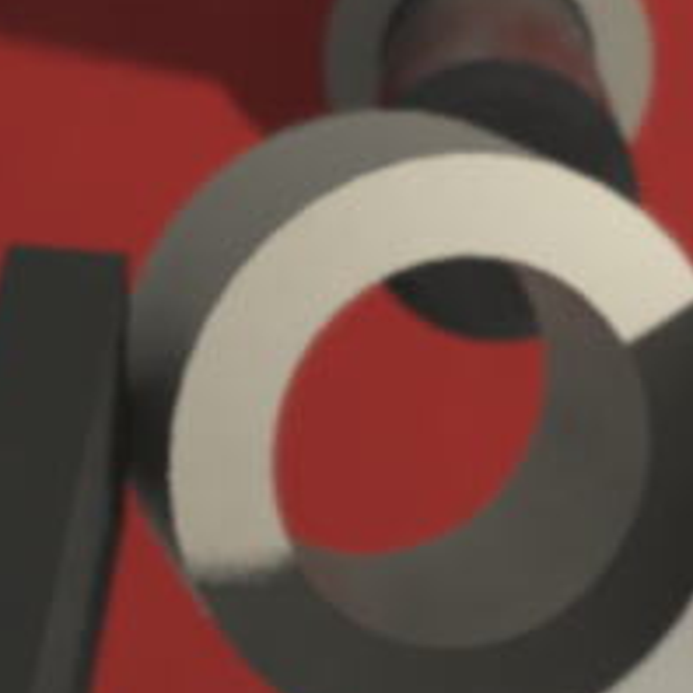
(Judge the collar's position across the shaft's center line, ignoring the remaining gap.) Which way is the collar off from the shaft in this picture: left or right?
left
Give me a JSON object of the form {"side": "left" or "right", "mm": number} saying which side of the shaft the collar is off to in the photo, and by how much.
{"side": "left", "mm": 4.5}
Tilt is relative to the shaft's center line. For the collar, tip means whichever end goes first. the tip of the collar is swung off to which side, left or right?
left
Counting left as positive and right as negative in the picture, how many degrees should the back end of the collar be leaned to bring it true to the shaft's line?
18°
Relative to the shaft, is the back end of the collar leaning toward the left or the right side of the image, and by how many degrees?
Toward the right side, 18 degrees
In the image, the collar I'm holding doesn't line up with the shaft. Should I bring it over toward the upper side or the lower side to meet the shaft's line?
upper
